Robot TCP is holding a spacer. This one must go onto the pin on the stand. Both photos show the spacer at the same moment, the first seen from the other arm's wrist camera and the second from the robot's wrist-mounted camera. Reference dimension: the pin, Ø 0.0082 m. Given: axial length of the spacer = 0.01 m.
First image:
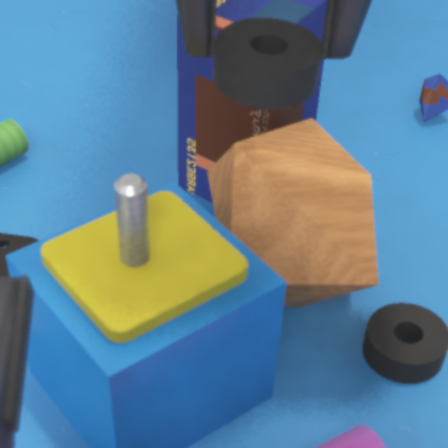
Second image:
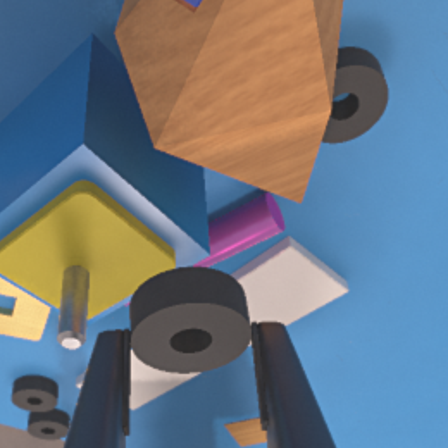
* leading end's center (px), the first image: [264, 80]
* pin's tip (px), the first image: [130, 180]
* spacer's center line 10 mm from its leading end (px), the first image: [269, 44]
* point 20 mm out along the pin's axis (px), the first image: [126, 110]
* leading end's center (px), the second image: [187, 305]
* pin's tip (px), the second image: [71, 343]
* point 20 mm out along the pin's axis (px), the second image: [66, 405]
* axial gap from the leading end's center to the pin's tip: 1.08 cm
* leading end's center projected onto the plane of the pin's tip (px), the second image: [185, 269]
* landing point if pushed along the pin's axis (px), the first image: [262, 116]
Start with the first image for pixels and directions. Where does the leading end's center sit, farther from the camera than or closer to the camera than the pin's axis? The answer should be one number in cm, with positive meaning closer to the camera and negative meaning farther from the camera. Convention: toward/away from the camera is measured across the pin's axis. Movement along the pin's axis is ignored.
-2.80
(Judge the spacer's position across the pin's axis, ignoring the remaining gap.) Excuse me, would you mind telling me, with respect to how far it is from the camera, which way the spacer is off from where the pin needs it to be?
Too far from the camera
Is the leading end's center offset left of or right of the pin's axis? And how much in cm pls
right, 3.34 cm
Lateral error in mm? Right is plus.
33.4 mm
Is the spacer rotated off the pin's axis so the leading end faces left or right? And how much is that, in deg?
left, 2 deg
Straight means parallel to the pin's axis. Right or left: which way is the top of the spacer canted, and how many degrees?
Right, 2 degrees
